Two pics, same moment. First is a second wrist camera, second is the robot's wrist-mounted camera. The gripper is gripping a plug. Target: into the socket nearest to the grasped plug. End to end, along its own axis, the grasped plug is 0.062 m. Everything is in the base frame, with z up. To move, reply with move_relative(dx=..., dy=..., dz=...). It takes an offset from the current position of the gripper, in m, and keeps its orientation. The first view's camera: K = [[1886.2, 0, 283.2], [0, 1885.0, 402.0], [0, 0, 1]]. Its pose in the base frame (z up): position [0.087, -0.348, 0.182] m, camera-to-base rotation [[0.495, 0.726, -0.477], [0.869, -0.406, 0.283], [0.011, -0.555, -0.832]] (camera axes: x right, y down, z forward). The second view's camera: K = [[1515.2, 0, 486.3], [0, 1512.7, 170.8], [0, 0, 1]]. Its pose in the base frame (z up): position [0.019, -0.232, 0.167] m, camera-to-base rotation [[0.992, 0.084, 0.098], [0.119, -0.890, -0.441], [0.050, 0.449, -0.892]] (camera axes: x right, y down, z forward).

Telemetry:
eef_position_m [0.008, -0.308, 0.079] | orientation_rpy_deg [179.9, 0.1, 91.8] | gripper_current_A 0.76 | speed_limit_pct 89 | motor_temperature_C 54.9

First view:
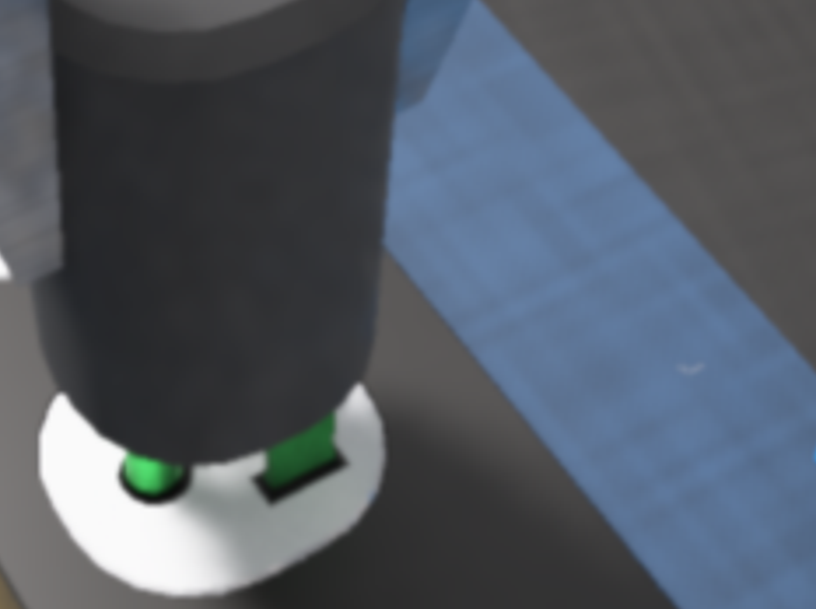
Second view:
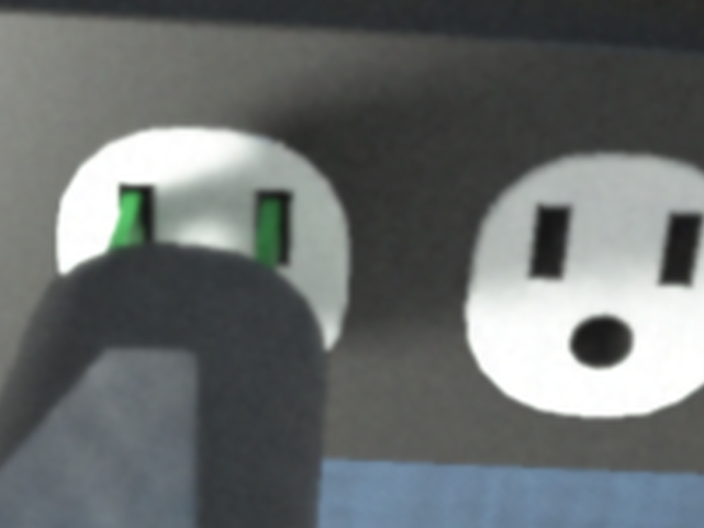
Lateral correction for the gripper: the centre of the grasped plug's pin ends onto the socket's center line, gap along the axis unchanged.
move_relative(dx=0.000, dy=0.000, dz=0.000)
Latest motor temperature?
54.9 C
